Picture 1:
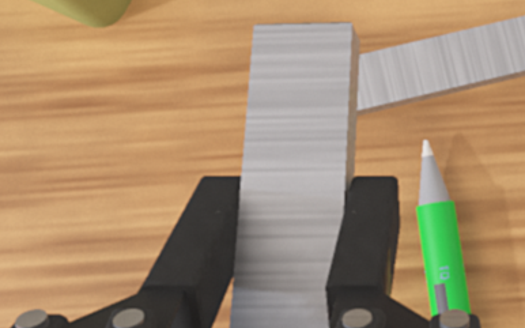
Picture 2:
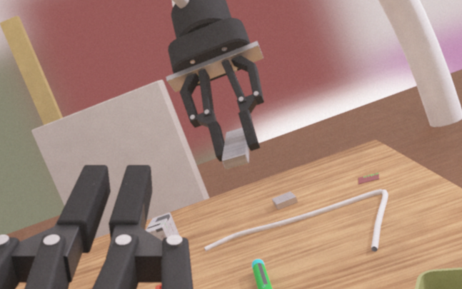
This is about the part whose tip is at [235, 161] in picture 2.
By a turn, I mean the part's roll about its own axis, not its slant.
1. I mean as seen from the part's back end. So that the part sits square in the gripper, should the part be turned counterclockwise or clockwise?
Clockwise

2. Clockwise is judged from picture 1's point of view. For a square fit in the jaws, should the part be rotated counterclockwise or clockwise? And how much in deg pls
Clockwise, 3 deg

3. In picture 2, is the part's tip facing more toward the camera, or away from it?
Toward
